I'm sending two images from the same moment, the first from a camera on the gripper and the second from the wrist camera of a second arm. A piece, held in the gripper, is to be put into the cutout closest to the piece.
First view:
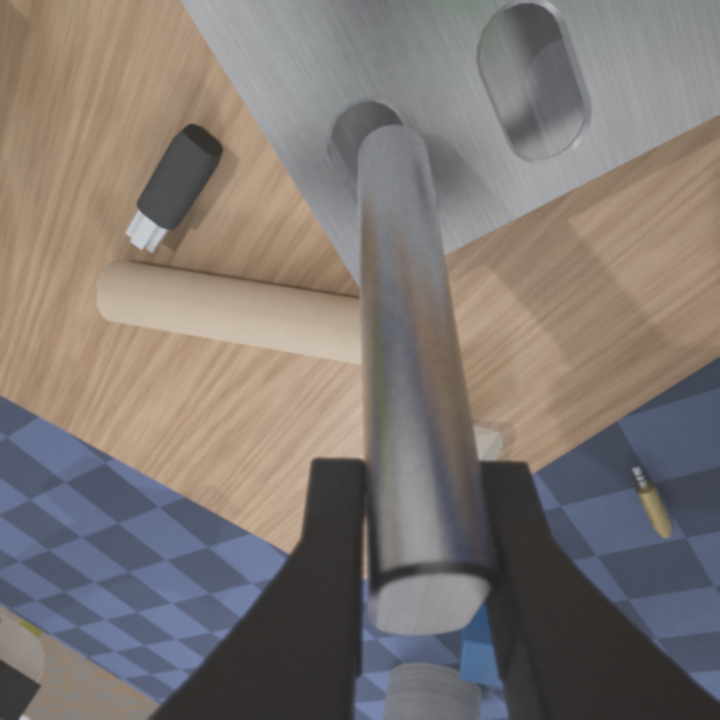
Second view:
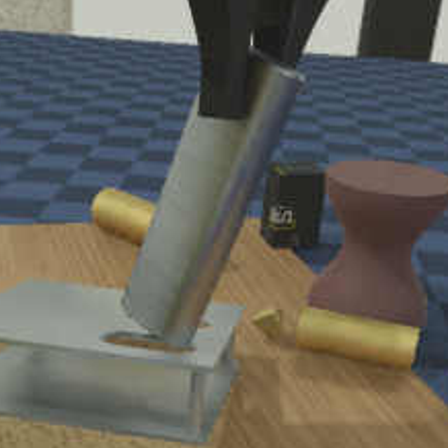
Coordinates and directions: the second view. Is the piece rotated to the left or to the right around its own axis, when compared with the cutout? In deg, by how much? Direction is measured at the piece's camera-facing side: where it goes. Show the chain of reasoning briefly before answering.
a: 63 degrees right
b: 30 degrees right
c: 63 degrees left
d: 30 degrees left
Across its tip, its midline runs from (128, 303) to (182, 346)
Matched to the cutout, that would run from (118, 307) to (191, 341)
So it's rolled about 30° to the left
=> d
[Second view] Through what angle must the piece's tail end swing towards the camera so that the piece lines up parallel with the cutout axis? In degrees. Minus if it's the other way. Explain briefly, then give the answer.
If it were straight, the piece would be seen about 76° from end-on
It's seen about 65° from end-on
Its tail end leans 76 - 65 = 11° nearer to the camera, so its tip points further from the camera
=> -11
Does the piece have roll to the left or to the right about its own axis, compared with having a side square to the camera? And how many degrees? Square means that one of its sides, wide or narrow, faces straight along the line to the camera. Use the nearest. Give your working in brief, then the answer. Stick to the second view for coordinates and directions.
Across its tip, its midline runs from (128, 303) to (182, 346)
Square to the camera, that would run from (117, 309) to (192, 340)
So it's rolled about 35° to the left
=> Left, 35 degrees
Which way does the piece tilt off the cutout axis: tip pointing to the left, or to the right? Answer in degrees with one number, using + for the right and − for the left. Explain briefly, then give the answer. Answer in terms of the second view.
Tip at (155, 324)
50 mm back along its center line: (205, 198)
If it were straight, that would be at (165, 183)
The difference has a component of 39.8 px to the right
At about 2.92 px/mm, that's 39.8 / 2.92 = 13.6 mm
Its tail end leans asin(13.6 / 50) = 16° that way, so its tip points to the left
=> -16
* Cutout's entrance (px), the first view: (384, 173)
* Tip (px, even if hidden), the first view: (390, 185)
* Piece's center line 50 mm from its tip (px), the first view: (404, 342)
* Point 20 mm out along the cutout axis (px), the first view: (387, 195)
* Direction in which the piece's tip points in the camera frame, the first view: [-0.02, -0.79, 0.62]
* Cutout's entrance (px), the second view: (148, 341)
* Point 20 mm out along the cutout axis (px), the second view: (152, 288)
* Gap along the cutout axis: 6.7 mm
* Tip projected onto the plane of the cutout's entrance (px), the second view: (153, 342)
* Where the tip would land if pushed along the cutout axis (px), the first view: (389, 178)
